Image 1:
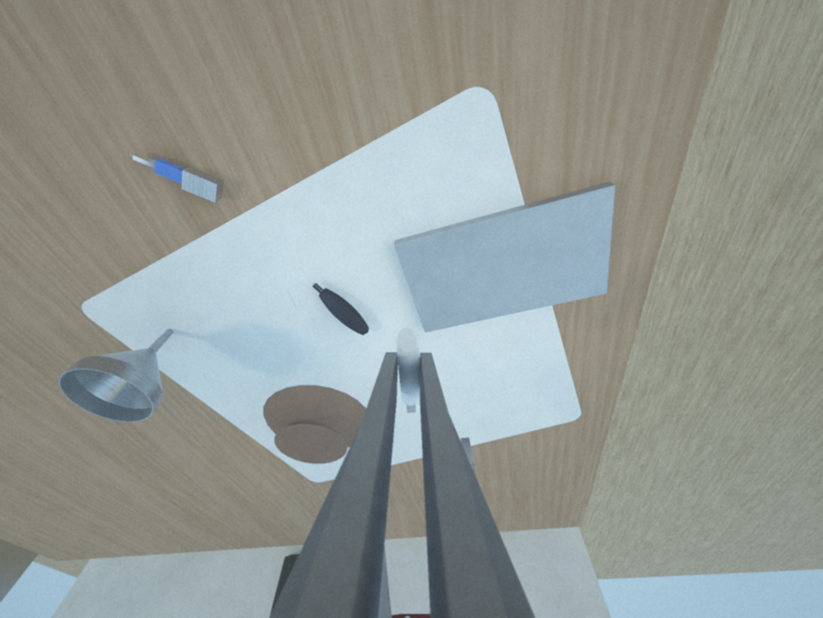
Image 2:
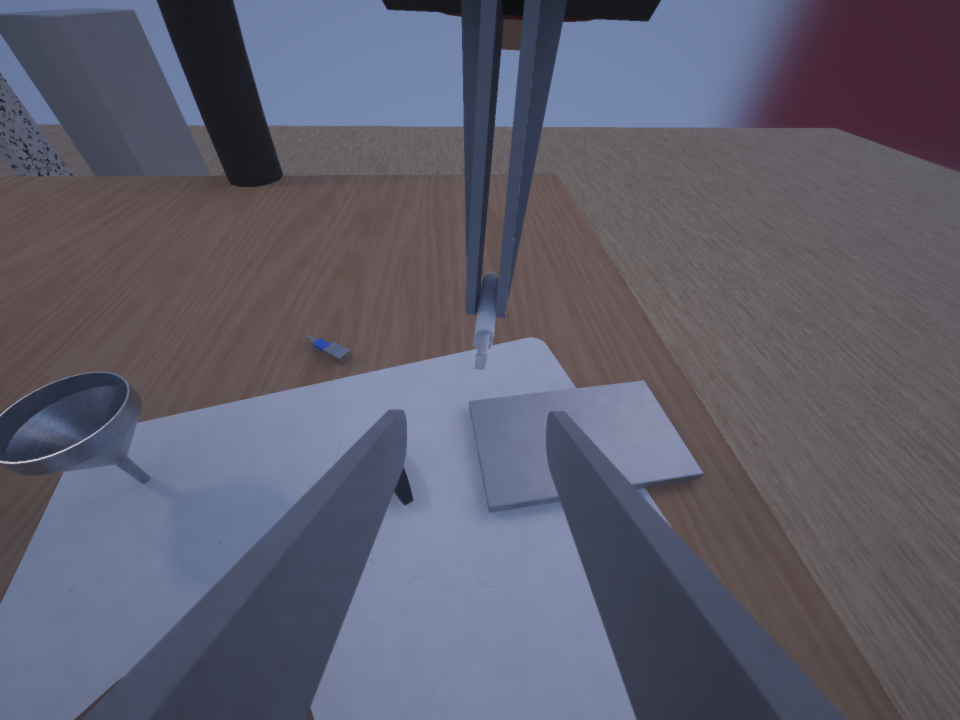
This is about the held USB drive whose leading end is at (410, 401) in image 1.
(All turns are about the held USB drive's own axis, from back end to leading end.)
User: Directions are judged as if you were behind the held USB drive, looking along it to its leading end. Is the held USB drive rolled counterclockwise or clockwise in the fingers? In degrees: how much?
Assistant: Counterclockwise, 6°
